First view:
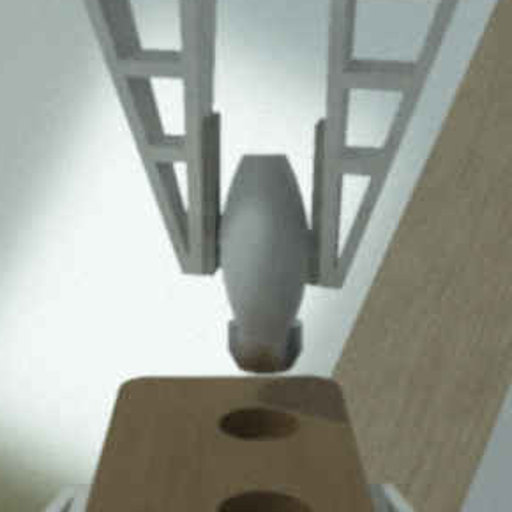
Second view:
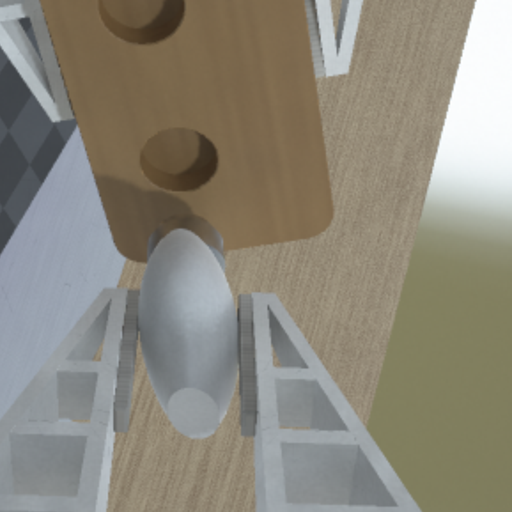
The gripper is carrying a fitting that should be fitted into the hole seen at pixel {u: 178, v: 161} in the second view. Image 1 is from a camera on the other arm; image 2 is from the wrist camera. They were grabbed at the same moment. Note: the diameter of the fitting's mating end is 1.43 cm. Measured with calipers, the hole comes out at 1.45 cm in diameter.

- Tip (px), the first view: [265, 367]
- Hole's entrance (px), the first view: [259, 423]
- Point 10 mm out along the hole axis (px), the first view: [259, 371]
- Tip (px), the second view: [184, 233]
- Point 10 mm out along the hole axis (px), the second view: [178, 193]
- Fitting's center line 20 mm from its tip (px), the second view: [188, 316]
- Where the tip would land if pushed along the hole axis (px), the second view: [184, 213]
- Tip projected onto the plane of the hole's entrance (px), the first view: [264, 396]

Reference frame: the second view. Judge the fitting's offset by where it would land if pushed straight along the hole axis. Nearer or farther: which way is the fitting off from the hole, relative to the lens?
Farther

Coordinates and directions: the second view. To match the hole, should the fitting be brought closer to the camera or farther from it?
Closer

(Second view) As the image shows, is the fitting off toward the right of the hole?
Yes

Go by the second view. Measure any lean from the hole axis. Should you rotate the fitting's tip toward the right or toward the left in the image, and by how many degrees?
Toward the right, 2°

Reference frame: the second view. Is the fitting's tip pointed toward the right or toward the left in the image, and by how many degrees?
Toward the left, 2°

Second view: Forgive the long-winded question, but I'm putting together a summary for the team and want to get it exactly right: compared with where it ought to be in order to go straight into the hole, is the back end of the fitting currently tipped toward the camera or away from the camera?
Away

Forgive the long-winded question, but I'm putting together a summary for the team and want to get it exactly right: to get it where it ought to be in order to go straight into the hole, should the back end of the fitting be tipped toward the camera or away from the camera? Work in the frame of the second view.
Toward

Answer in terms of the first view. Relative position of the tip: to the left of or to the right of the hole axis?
Right
